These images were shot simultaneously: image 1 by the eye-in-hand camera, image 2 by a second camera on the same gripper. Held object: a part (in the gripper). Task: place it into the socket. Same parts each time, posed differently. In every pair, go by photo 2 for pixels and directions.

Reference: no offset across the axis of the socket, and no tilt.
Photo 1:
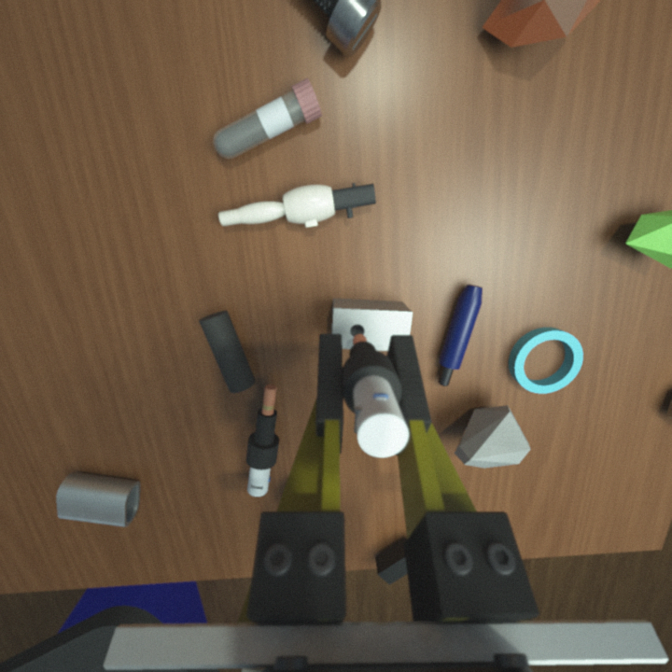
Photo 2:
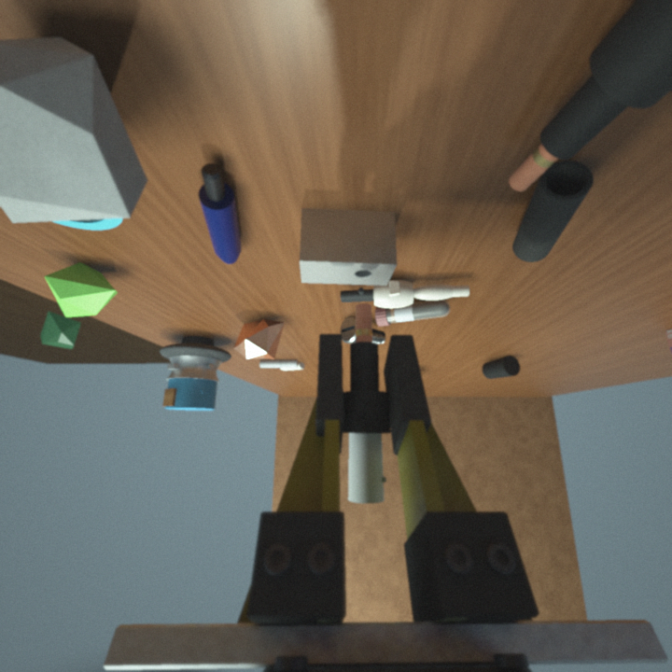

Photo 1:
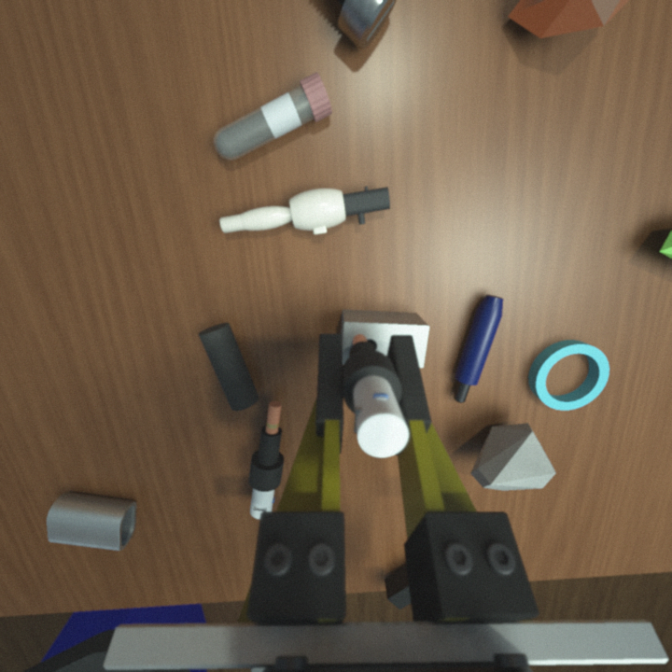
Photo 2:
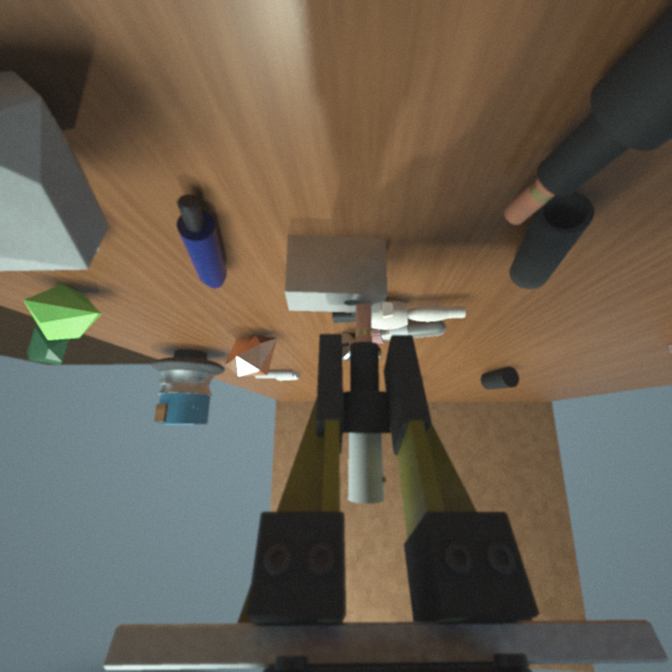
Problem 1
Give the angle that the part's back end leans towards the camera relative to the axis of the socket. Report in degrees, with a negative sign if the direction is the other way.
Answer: 0

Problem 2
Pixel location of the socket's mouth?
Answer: (352, 303)

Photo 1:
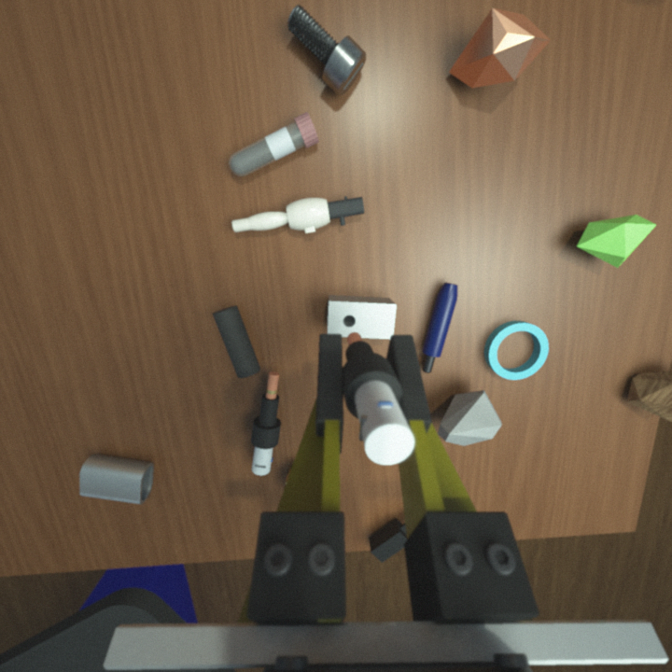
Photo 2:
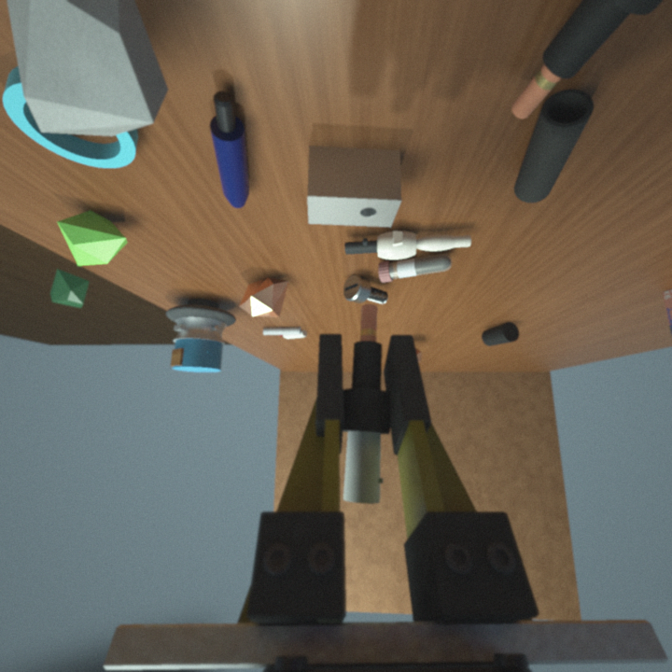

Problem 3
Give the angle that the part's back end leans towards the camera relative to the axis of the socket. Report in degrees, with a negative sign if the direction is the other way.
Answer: 6

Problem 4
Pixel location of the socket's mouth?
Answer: (368, 212)

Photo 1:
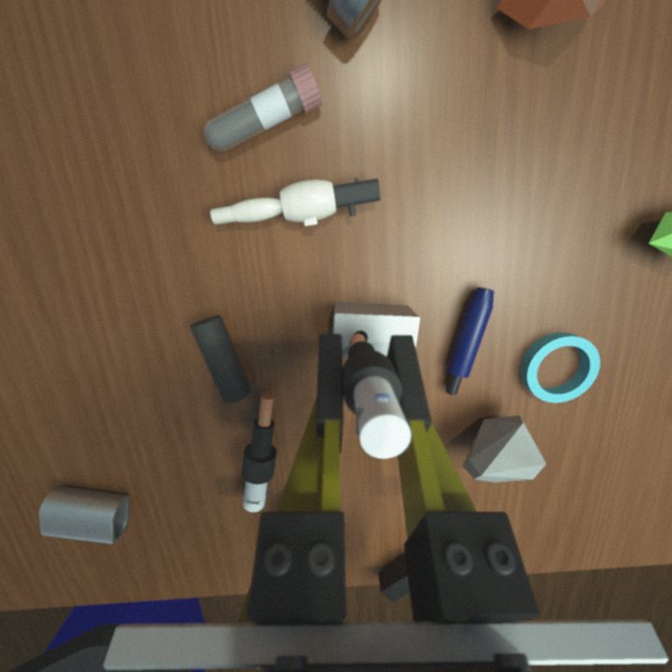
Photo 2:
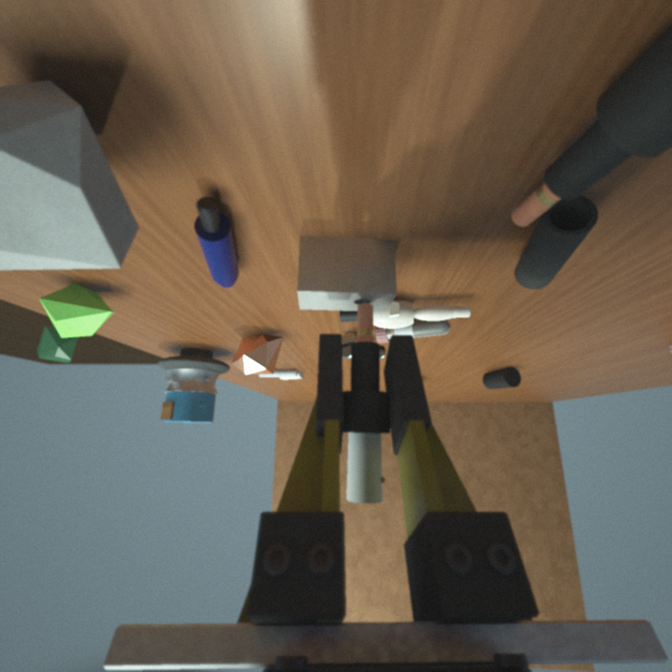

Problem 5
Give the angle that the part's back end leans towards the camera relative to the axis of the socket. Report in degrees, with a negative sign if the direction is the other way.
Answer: 0

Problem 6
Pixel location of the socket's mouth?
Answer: (362, 302)
